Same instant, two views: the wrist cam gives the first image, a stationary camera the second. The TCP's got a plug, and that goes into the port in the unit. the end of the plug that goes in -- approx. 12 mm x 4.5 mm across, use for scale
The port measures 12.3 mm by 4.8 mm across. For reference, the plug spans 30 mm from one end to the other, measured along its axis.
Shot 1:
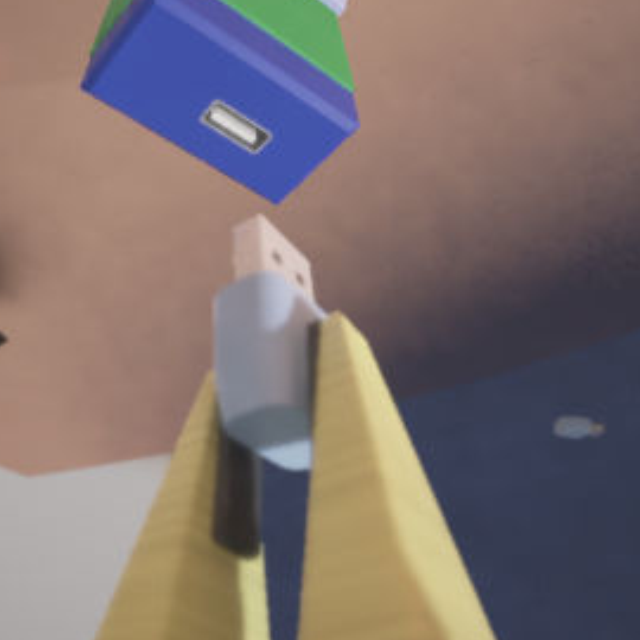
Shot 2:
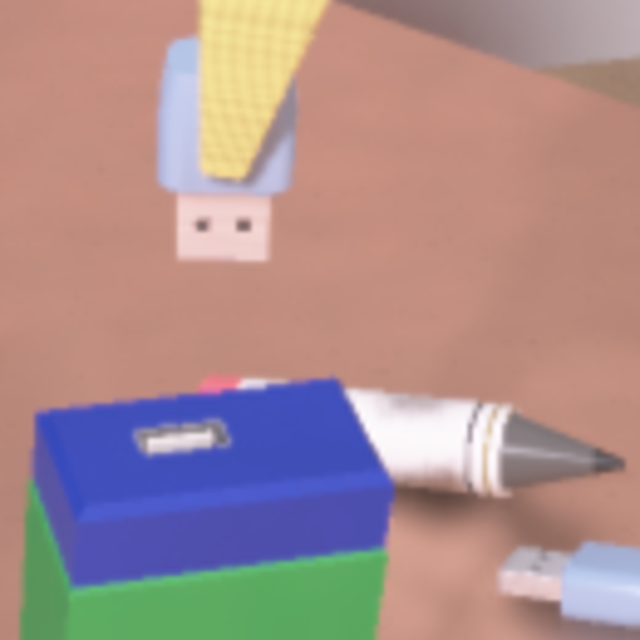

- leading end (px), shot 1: (271, 244)
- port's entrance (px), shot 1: (236, 127)
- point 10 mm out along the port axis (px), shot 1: (235, 160)
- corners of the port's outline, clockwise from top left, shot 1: (217, 101), (270, 135), (254, 152), (201, 119)
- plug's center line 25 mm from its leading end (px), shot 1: (286, 403)
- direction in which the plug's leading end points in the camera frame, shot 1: [-0.08, -0.68, 0.73]
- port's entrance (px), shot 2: (182, 437)
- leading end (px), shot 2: (221, 251)
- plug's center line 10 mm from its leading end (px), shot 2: (224, 187)
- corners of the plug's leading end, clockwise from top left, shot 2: (176, 240), (267, 242), (267, 262), (175, 259)
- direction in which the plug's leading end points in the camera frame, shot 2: [-0.01, 0.81, 0.59]
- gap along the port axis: 38 mm
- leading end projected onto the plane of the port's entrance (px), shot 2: (199, 475)
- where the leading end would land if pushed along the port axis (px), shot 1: (265, 95)
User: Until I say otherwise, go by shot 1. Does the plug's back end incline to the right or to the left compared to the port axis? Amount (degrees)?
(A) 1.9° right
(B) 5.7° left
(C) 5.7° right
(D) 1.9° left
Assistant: A
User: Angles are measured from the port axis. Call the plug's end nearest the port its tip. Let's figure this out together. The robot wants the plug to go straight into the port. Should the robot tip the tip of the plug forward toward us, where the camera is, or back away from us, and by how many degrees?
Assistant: Back away from us, 1.9 degrees.
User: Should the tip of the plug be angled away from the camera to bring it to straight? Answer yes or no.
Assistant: yes
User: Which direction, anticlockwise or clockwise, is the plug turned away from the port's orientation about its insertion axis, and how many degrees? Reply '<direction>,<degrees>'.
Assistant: clockwise,16.2
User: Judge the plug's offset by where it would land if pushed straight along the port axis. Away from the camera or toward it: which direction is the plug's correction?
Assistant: Away from the camera.
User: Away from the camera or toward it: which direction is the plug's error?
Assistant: Toward the camera.
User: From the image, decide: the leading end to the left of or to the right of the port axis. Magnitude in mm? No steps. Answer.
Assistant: right, 5 mm
